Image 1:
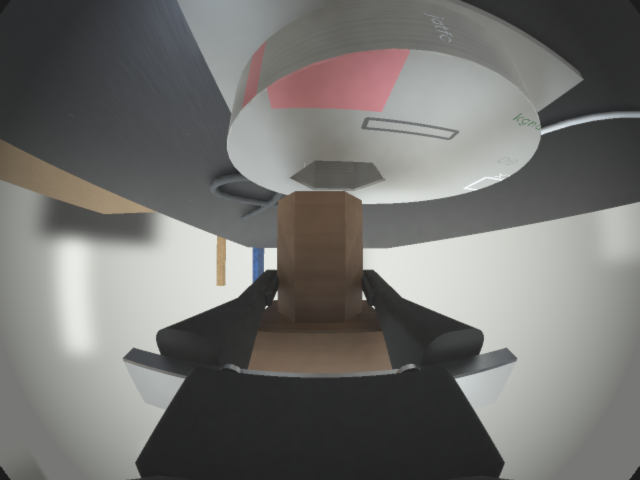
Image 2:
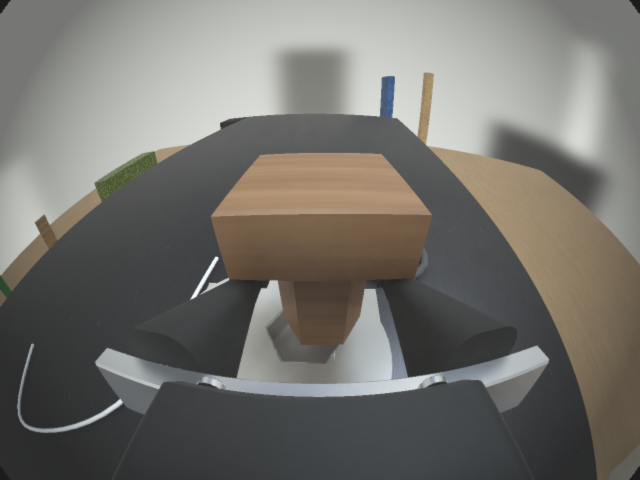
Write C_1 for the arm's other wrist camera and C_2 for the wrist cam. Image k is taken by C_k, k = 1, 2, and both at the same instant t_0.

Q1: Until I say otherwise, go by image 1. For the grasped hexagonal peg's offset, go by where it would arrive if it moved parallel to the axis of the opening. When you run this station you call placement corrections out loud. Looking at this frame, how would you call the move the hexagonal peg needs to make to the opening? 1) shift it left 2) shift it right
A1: 2
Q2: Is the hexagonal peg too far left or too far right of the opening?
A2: left
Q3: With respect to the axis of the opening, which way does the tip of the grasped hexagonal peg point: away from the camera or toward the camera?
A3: toward
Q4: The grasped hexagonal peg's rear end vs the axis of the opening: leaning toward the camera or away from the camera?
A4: away
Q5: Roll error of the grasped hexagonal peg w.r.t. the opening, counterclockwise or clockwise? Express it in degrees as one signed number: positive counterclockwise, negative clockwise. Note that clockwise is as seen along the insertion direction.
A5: 2.2
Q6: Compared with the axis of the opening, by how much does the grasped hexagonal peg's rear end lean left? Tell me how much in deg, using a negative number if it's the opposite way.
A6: 0.1
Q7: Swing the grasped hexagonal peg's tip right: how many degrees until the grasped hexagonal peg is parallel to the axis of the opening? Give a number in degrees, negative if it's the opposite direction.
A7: -0.1
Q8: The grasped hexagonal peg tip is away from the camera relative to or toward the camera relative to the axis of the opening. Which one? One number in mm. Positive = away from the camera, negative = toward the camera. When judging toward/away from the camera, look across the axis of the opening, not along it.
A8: 1.6
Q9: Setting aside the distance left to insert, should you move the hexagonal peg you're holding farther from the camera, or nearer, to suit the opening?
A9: Nearer
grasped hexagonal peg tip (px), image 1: (319, 200)
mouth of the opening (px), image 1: (338, 178)
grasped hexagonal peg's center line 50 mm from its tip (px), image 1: (320, 303)
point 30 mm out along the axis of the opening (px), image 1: (339, 239)
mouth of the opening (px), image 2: (305, 330)
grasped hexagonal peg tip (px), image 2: (322, 316)
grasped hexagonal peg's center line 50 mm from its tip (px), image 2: (321, 240)
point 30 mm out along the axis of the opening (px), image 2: (302, 296)
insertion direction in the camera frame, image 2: [0.01, 0.80, 0.60]
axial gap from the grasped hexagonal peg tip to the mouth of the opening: 10.6 mm
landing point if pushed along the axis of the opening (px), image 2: (322, 327)
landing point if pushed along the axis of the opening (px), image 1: (319, 179)
